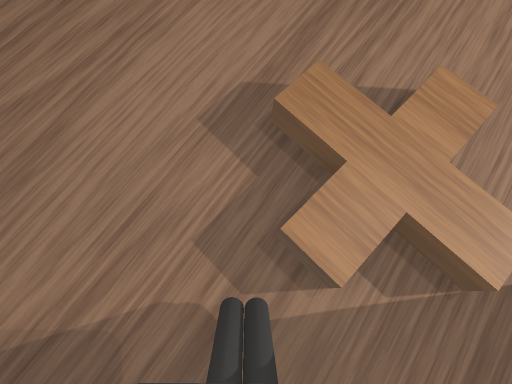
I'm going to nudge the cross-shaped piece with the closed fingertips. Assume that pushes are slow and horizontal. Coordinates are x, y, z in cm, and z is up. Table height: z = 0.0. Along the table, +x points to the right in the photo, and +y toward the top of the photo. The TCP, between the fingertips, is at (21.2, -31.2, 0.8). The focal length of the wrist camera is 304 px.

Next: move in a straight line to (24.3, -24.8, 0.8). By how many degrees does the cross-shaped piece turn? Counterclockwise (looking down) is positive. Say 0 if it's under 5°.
-34

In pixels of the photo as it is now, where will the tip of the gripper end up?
(324, 142)

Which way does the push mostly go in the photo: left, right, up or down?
up

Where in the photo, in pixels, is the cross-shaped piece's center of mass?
(388, 170)

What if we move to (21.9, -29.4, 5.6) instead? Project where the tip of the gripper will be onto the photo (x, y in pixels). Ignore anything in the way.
(279, 241)

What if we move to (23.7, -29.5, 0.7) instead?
(317, 266)
